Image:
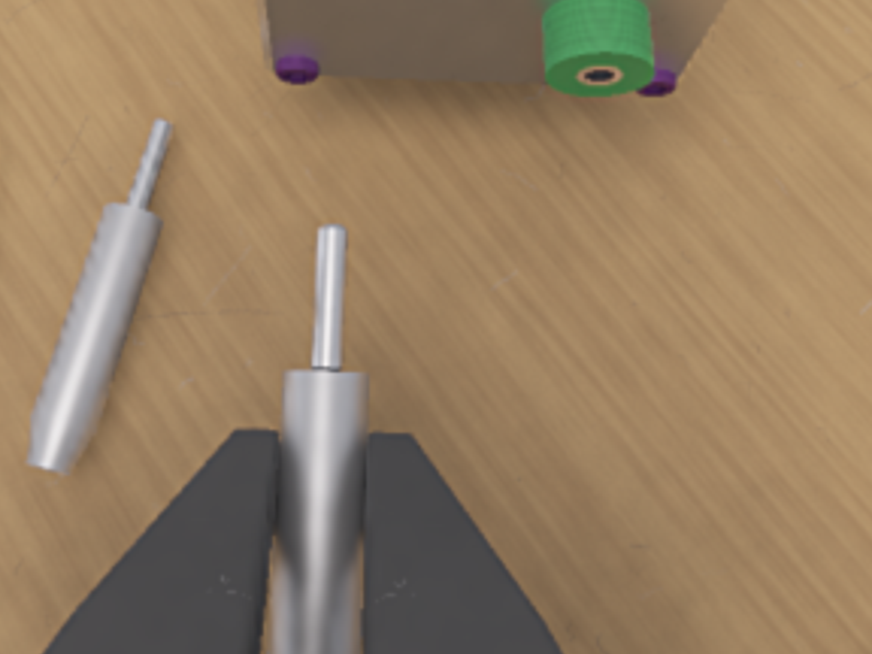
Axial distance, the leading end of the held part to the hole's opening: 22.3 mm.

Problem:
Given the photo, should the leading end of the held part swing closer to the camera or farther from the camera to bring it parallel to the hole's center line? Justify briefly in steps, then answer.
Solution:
If it were straight, the held part would be seen about 73° from end-on
It's seen about 82° from end-on
Its rear end leans 82 - 73 = 9° farther from the camera, so its leading end points closer to the camera
=> Farther
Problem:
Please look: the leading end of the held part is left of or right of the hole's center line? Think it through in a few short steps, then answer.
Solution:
Leading end at x=333, y=225, hole at x=599, y=75
Gap along the axis ≈ 22.3 mm
Pushed straight in, it lands at x=340, y=69
Its miss has a component of 258.8 px left
Scale that way ≈ 7.14 px/mm
Offset = 258.8 / 7.14 = 36.2 mm
=> Left
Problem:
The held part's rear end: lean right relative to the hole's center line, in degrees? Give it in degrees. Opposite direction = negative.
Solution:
-1
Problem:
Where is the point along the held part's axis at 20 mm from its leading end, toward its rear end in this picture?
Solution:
x=325, y=389
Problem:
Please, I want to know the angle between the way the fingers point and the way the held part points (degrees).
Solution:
47
